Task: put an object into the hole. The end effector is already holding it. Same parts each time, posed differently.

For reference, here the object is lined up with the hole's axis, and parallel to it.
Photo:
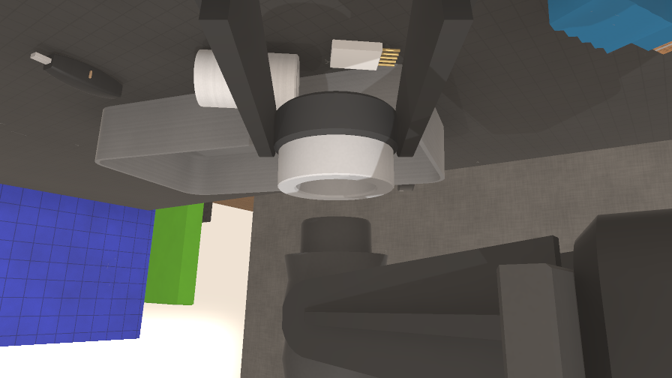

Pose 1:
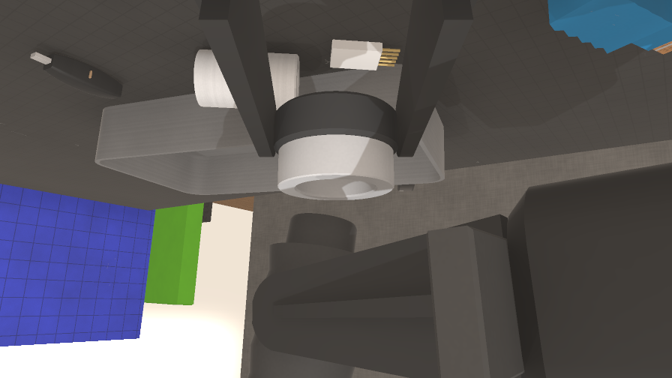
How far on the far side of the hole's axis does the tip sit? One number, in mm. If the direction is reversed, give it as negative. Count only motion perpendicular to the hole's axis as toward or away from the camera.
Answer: 5.2
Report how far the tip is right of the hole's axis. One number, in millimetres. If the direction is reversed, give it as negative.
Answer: -3.7
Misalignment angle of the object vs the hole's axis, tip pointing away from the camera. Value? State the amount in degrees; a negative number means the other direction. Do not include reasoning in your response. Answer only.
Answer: 6.0
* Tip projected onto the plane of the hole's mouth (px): (324, 192)
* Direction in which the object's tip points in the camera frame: [0.14, -0.94, 0.32]

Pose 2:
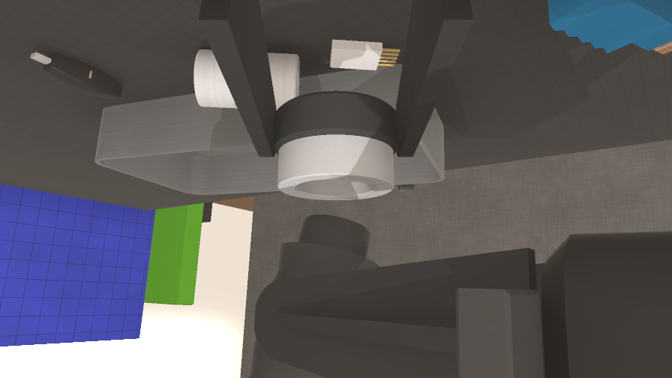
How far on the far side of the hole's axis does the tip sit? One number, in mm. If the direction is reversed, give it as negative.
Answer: 2.5
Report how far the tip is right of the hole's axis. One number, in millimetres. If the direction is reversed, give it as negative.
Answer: 0.4
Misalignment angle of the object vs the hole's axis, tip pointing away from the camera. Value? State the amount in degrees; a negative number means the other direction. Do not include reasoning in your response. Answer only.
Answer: 8.0
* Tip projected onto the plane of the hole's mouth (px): (337, 190)
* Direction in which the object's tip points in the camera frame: [0.22, -0.91, 0.35]

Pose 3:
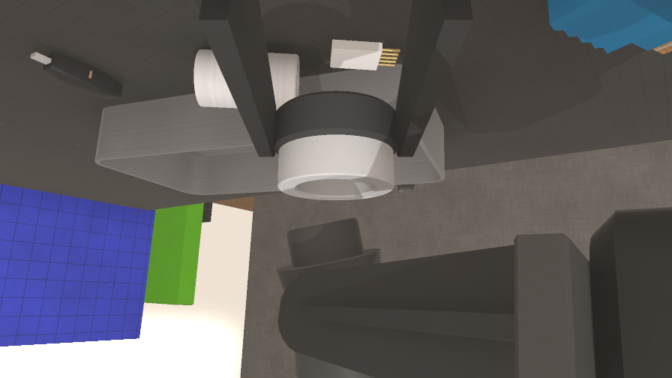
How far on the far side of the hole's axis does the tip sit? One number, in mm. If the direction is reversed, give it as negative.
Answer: -5.0
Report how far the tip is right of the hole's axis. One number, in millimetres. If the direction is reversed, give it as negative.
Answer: -4.3
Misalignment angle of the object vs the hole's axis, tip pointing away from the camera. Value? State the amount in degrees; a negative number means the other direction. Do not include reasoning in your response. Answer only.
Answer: -8.4
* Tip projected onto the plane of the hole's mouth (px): (321, 185)
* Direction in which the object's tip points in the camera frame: [-0.19, -0.98, 0.07]

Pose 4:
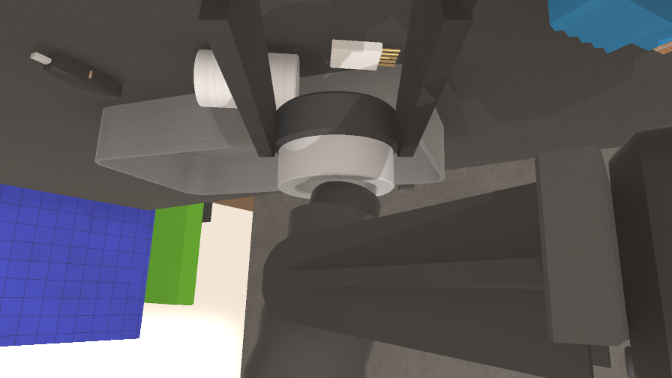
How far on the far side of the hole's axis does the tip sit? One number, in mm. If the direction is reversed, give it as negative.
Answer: -2.6
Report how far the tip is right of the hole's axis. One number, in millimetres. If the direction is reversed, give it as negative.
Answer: 3.3
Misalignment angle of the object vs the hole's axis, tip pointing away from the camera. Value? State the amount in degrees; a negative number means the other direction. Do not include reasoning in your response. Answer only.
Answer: 17.2
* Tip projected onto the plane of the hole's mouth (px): (346, 187)
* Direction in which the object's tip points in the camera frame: [0.21, -0.85, 0.49]
